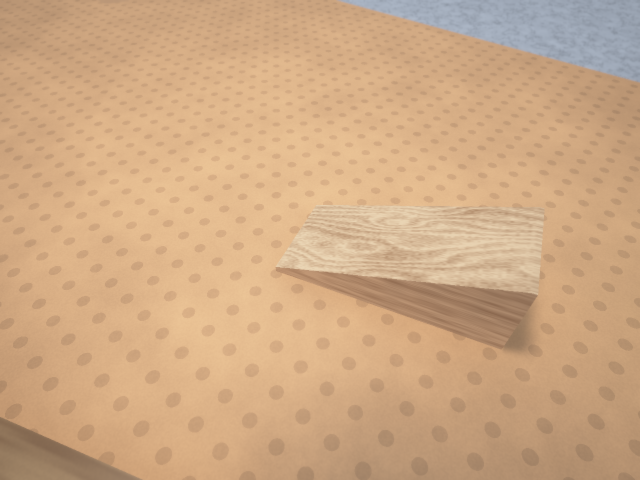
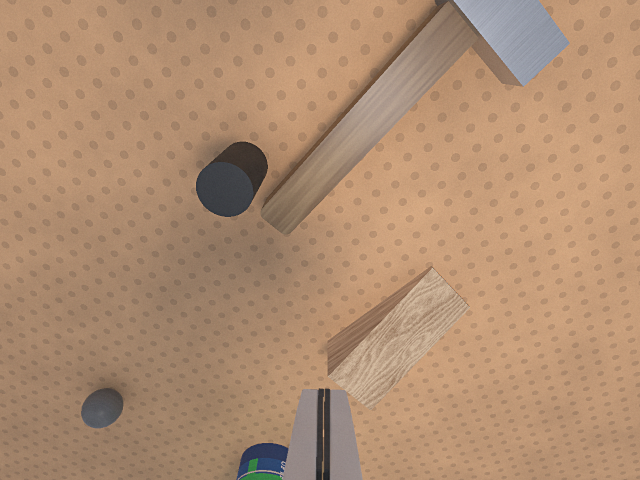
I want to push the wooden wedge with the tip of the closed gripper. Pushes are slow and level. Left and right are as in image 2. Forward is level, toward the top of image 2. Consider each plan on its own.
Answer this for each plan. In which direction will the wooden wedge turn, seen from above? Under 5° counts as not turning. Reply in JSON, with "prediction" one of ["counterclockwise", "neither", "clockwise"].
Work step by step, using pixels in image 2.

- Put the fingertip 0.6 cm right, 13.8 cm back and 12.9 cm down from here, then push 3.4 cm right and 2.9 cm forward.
Center of mass: (383, 344)
Path: (332, 386) to (375, 360)
Looking along the push, its line passes 1.2 cm right of the center of mass.
Pushing on the right turns it counterclockwise.
Answer: {"prediction": "counterclockwise"}

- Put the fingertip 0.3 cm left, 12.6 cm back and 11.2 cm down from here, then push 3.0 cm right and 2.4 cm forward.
Center of mass: (383, 344)
Path: (321, 392) to (361, 370)
Looking along the push, its line passes 0.1 cm left of the center of mass.
That leaves almost no lever to turn it.
Answer: {"prediction": "neither"}

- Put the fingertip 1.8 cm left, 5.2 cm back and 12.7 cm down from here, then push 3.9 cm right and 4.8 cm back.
Center of mass: (383, 344)
Path: (300, 301) to (352, 352)
Looking along the push, its line passes 2.4 cm right of the center of mass.
Pushing on the right turns it counterclockwise.
Answer: {"prediction": "counterclockwise"}

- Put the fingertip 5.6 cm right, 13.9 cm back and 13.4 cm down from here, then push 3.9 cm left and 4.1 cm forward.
Center of mass: (383, 344)
Path: (391, 384) to (345, 346)
Looking along the push, its line passes 2.7 cm left of the center of mass.
Pushing on the left turns it clockwise.
Answer: {"prediction": "clockwise"}

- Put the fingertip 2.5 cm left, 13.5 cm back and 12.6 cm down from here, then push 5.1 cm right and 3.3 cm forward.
Center of mass: (383, 344)
Path: (294, 385) to (358, 356)
The line of the push goes through the center of mass.
That leaves almost no lever to turn it.
Answer: {"prediction": "neither"}

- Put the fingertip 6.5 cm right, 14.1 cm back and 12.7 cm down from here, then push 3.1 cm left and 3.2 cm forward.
Center of mass: (383, 344)
Path: (403, 391) to (369, 362)
Looking along the push, its line passes 2.1 cm left of the center of mass.
Pushing on the left turns it clockwise.
Answer: {"prediction": "clockwise"}

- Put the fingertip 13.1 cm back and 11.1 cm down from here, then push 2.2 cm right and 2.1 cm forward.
Center of mass: (383, 344)
Path: (325, 398) to (354, 378)
Looking along the push, its line passes 0.1 cm left of the center of mass.
That leaves almost no lever to turn it.
Answer: {"prediction": "neither"}
